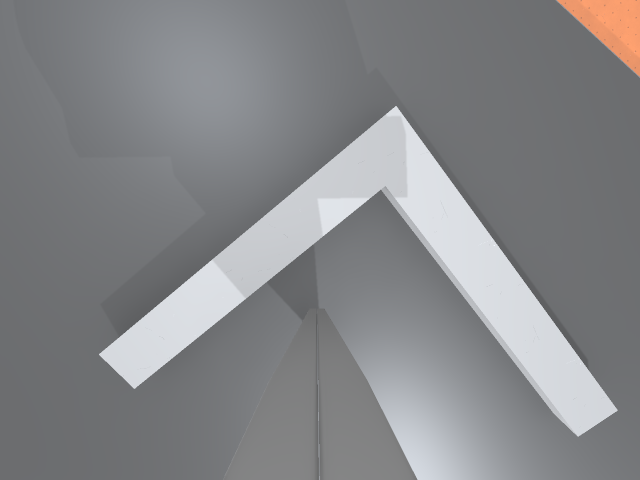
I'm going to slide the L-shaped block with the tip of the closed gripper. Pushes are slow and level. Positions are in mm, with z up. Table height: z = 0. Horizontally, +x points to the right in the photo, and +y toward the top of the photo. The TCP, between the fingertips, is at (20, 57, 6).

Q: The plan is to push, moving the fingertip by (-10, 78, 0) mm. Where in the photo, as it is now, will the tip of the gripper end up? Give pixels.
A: (288, 117)

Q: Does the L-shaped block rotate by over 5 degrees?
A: Yes

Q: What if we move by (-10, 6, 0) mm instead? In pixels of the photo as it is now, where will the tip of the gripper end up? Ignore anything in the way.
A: (290, 309)

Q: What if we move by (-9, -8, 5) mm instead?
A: (293, 348)

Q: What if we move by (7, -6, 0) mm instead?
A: (333, 338)

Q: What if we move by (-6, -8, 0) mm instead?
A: (302, 342)
